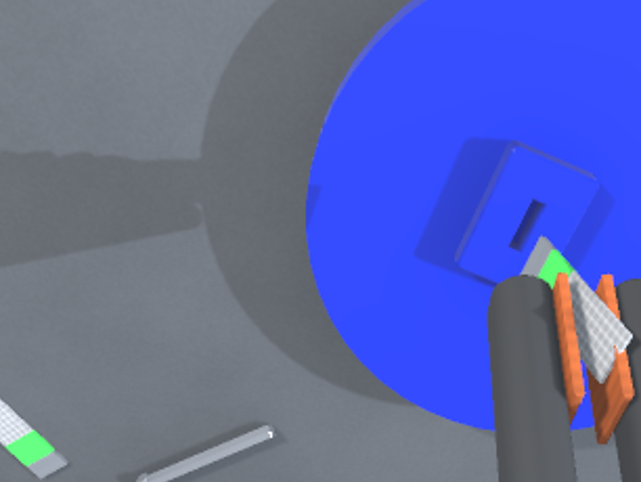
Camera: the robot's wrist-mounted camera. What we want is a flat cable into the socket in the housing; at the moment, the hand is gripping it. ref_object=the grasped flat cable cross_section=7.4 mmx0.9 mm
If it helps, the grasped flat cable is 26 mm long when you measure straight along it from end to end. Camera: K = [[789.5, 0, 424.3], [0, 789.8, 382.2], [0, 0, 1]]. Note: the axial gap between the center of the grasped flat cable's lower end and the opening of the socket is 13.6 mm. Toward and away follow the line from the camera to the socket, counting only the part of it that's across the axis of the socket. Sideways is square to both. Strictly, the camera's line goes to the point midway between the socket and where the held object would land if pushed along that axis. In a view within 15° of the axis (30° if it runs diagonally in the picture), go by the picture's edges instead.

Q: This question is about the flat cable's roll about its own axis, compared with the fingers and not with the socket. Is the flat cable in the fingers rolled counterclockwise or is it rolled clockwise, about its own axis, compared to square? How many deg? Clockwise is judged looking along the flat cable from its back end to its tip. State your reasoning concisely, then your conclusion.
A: Across its tip, its midline runs from (520, 279) to (543, 236)
Square in the fingers, that would run from (528, 280) to (535, 235)
So it's rolled about 21° clockwise
So: clockwise, 21°

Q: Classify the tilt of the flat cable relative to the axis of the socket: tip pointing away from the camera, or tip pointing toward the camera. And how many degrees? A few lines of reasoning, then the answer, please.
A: Tip at (531, 258)
20 mm back along its center line: (595, 334)
If it were straight, that would be at (555, 322)
The difference has a component of 29.7 px away from the camera
At about 6.7 px/mm, that's 29.7 / 6.7 = 4.4 mm
Its back end leans asin(4.4 / 20) = 13° that way, so its tip points toward the camera
So: toward, 13°

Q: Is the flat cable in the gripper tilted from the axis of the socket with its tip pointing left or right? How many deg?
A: left, 12°

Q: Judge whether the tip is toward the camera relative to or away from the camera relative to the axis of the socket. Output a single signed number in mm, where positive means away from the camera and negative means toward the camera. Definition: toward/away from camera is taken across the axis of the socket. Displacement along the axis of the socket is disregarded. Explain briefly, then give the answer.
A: Tip at (531, 258), socket at (526, 227)
Gap along the axis ≈ 13.6 mm
Pushed straight in, it lands at (518, 224)
Its miss has a component of 5.1 px toward the camera
Scale that way ≈ 5.72 px/mm
Offset = 5.1 / 5.72 = 0.9 mm
So: -0.9

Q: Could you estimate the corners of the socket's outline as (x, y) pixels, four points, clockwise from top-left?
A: (532, 200), (545, 205), (520, 252), (508, 247)

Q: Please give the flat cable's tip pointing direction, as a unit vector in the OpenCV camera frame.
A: [-0.31, -0.61, 0.73]

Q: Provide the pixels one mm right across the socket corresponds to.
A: 6.3

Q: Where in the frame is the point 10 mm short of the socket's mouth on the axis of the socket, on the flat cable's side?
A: (536, 251)
